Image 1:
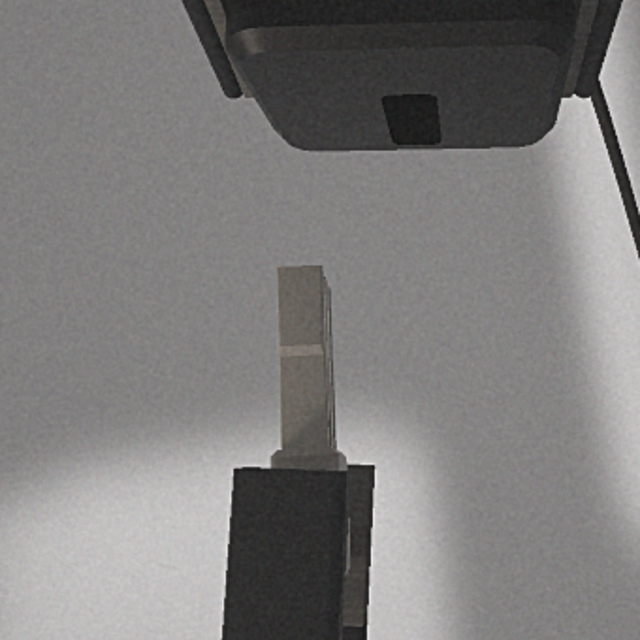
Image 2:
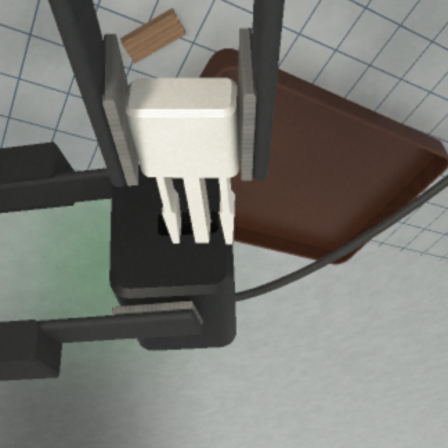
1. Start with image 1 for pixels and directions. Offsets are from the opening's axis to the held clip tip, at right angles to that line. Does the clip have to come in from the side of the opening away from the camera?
Yes
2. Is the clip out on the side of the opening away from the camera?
Yes
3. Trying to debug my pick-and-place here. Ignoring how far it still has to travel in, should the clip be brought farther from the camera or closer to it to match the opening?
Closer
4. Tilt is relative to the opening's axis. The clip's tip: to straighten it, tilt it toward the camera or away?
Toward, by 2.0°.
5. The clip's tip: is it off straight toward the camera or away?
Away, by 2.0°.
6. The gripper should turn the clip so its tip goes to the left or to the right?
So the tip goes to the right.
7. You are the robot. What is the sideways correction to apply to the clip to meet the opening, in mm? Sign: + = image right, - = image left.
+17 mm
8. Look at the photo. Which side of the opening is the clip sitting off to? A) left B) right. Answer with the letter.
A
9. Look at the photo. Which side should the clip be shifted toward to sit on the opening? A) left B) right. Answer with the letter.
B
